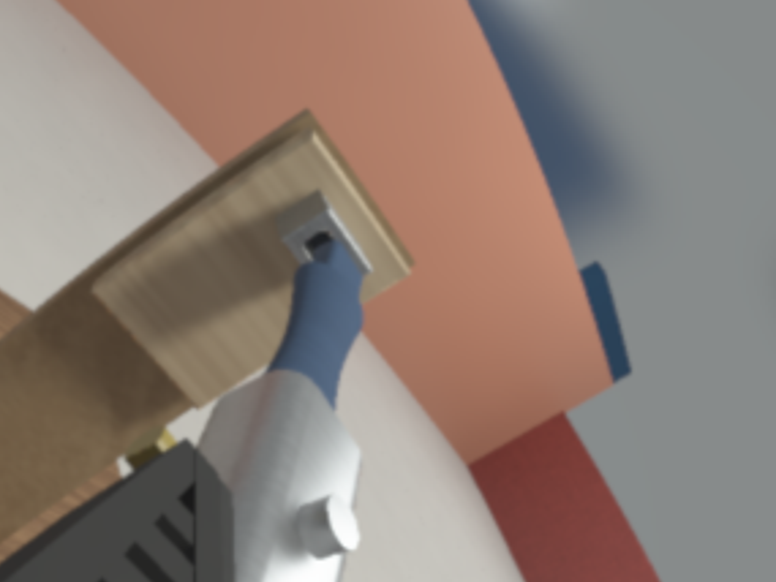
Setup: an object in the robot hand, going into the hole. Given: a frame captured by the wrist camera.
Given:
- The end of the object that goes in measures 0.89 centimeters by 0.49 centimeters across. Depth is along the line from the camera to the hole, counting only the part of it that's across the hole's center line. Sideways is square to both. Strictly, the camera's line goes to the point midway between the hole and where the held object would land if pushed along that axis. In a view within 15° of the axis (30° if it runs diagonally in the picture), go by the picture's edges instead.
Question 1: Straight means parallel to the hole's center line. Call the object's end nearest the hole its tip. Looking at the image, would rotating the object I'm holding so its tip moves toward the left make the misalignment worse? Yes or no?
No

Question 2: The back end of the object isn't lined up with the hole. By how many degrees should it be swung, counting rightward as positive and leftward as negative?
+14°

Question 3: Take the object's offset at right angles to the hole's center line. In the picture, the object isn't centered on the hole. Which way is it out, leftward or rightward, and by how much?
Rightward, 1.3 mm

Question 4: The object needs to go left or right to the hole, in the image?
Left
